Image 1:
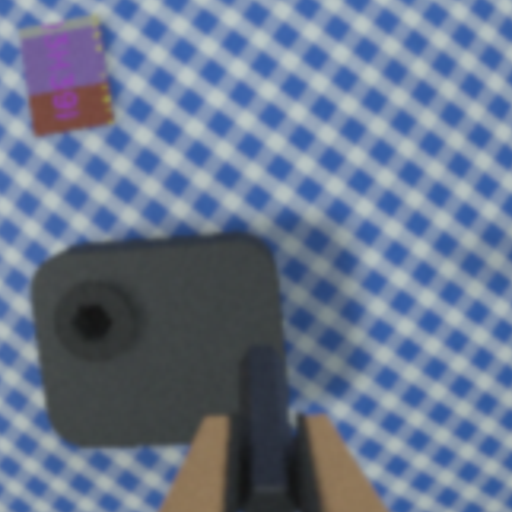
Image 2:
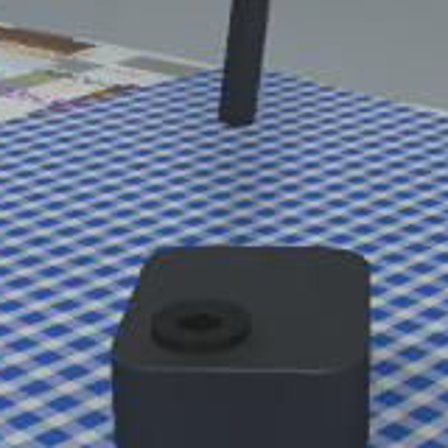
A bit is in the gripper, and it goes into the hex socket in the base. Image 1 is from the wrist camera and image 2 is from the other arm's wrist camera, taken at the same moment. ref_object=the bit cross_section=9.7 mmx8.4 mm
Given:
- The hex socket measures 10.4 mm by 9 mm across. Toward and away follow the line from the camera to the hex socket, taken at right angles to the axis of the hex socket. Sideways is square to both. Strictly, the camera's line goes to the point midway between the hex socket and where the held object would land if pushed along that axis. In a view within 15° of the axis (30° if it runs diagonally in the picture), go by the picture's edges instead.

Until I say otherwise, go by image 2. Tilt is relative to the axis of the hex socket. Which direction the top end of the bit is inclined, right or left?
It is inclined to the right.
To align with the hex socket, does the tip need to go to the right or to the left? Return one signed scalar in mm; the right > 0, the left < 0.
-8.7
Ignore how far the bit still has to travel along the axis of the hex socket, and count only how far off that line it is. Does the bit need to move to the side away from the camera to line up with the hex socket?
No
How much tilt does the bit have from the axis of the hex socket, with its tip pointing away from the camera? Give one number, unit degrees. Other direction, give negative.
1.0
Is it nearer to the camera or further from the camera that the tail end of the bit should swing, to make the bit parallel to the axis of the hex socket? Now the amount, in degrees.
further, 1.0 deg
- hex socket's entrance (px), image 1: (92, 323)
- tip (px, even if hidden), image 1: (261, 362)
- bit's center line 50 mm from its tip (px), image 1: (268, 491)
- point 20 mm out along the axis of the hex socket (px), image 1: (75, 343)
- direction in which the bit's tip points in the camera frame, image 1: [-0.01, -0.08, 1.00]
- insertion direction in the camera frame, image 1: [0.00, 0.05, 1.00]
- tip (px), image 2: (235, 121)
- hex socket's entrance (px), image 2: (201, 319)
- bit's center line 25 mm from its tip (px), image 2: (248, 20)
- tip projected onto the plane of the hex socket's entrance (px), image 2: (237, 243)
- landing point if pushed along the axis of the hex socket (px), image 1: (259, 327)
